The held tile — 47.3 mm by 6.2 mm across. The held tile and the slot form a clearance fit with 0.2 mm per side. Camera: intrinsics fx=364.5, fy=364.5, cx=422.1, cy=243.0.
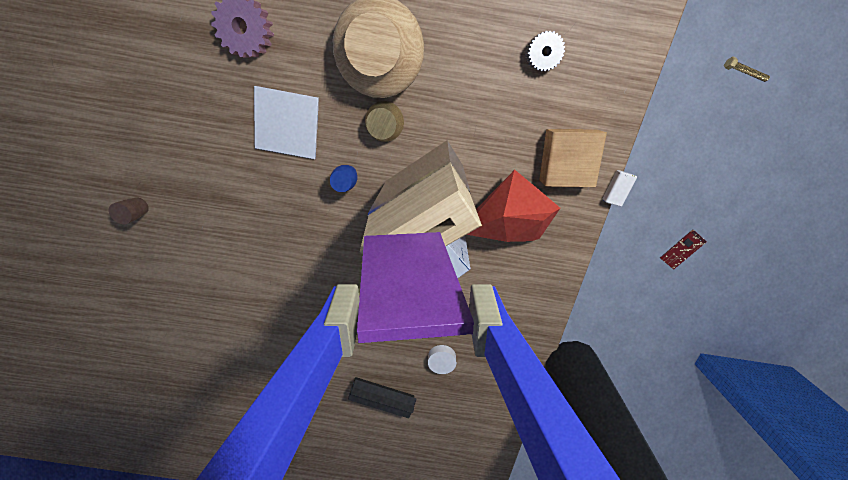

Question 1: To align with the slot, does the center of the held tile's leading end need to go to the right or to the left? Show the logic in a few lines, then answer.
Tip at (402, 238), slot at (421, 240)
Gap along the axis ≈ 8.5 mm
Pushed straight in, it lands at (402, 232)
Its miss has a component of 18.5 px to the left
Scale that way ≈ 1.53 px/mm
Offset = 18.5 / 1.53 = 12.1 mm
=> right
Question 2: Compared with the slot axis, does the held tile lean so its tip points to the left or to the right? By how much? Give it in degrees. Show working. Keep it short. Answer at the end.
Tip at (402, 238)
50 mm back along its center line: (408, 279)
If it were straight, that would be at (400, 285)
The difference has a component of 8.5 px to the right
At about 1.97 px/mm, that's 8.5 / 1.97 = 4.3 mm
Its back end leans asin(4.3 / 50) = 5° that way, so its tip points to the left
=> left, 5°
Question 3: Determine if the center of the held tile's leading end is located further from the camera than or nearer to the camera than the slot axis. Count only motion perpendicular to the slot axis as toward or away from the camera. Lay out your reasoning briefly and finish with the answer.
Tip at (402, 238), slot at (421, 240)
Gap along the axis ≈ 8.5 mm
Pushed straight in, it lands at (402, 232)
Its miss has a component of 8.4 px nearer to the camera
Scale that way ≈ 1.35 px/mm
Offset = 8.4 / 1.35 = 6.2 mm
=> nearer
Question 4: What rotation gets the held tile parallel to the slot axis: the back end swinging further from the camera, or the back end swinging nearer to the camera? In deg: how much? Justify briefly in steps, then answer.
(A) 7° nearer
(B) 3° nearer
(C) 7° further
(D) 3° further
Tip at (402, 238)
50 mm back along its center line: (408, 279)
If it were straight, that would be at (400, 285)
The difference has a component of 4.9 px nearer to the camera
At about 1.62 px/mm, that's 4.9 / 1.62 = 3.0 mm
Its back end leans asin(3.0 / 50) = 3° that way, so its tip points further from the camera
=> D
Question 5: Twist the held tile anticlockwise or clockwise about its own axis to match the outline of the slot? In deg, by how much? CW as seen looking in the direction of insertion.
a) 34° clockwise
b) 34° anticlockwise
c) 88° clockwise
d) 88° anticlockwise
b
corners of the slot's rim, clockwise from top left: (389, 254), (449, 218), (455, 225), (394, 261)
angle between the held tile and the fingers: 8°
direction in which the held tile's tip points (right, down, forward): [-0.11, -0.43, 0.89]
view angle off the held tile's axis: 25°
